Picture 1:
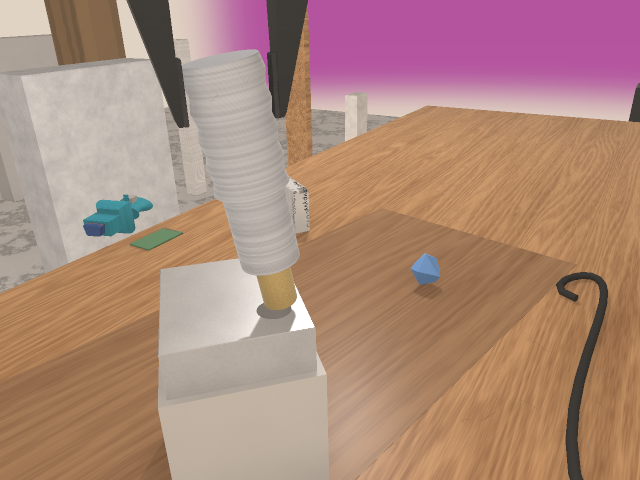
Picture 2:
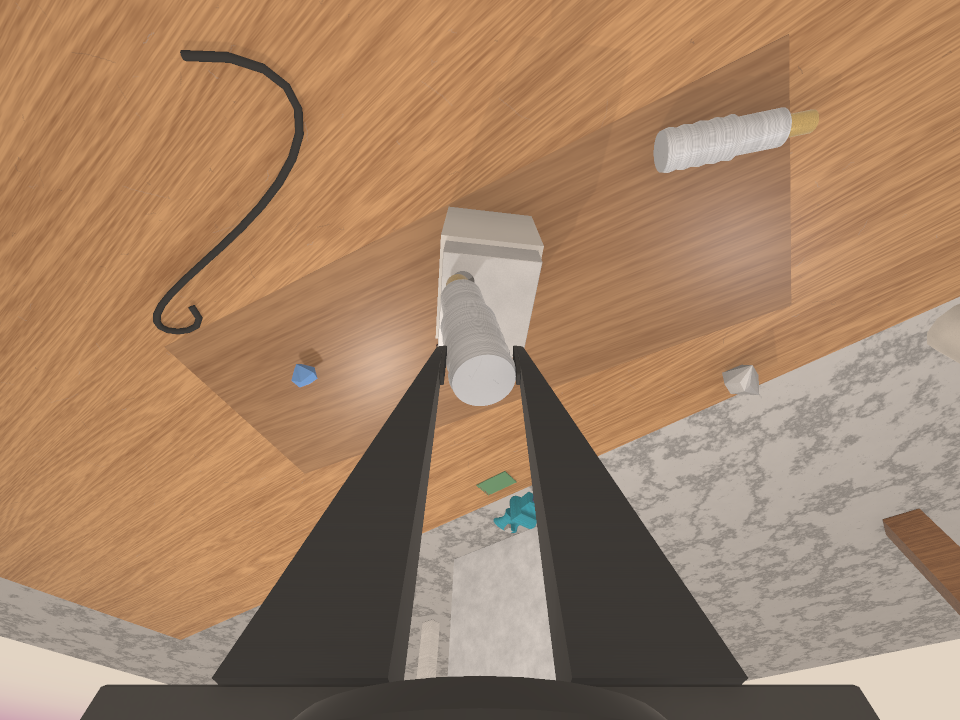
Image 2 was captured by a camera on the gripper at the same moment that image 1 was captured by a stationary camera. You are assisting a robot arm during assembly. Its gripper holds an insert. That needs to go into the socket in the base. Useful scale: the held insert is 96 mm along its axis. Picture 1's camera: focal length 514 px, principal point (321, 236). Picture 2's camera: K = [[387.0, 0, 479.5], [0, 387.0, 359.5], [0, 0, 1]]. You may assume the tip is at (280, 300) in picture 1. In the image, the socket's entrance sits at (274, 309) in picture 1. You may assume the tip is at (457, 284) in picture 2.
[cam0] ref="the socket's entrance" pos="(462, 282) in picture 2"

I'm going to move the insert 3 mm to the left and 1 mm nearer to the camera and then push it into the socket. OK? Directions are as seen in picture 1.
Not yet. Tilt the insert's back end 9 degrees to the right and 3 degrees further from the camera, pivoting on its tip. Then make that move, and guide it straight in.
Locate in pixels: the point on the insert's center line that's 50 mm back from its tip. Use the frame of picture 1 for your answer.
(252, 188)
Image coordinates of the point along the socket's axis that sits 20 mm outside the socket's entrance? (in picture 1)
(270, 266)
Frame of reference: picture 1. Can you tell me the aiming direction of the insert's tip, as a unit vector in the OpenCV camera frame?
[0.17, 0.87, 0.46]
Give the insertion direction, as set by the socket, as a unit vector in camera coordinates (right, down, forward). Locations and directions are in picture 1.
[0.02, 0.91, 0.41]
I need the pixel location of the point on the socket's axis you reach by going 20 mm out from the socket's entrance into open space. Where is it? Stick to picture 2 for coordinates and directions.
(461, 296)
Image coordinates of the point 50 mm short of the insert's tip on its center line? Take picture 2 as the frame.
(468, 325)
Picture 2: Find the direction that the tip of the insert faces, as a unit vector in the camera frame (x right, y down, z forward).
[-0.16, -0.56, 0.81]
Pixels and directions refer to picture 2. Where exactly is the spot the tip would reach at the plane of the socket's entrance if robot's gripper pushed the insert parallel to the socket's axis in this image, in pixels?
(457, 282)
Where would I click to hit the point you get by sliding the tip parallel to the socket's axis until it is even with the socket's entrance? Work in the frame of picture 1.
(281, 307)
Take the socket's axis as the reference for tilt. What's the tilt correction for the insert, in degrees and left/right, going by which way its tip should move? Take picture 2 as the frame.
9° right
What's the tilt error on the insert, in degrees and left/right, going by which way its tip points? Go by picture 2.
9° left
